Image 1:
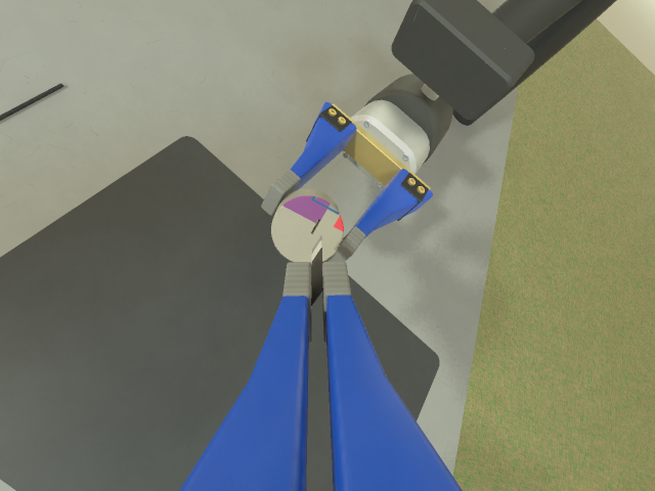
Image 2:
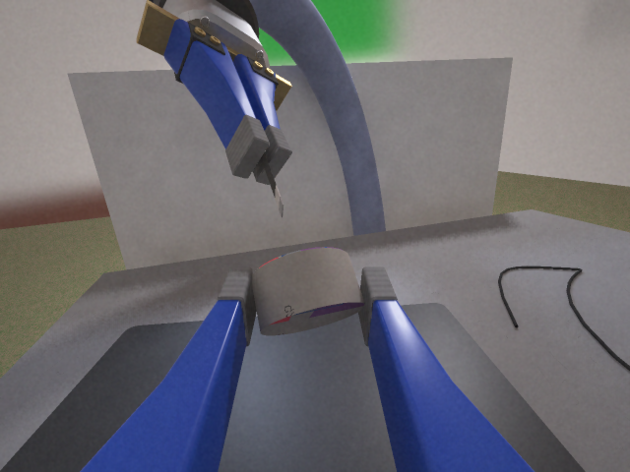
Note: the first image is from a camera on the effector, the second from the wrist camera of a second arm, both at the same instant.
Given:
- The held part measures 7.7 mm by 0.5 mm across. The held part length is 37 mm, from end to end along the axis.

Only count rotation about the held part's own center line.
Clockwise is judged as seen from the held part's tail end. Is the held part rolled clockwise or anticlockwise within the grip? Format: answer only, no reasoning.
clockwise
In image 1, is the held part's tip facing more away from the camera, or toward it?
away
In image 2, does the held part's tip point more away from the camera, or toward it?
toward
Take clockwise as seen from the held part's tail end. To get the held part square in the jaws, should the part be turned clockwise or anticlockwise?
anticlockwise
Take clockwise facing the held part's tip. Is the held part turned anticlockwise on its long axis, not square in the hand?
yes
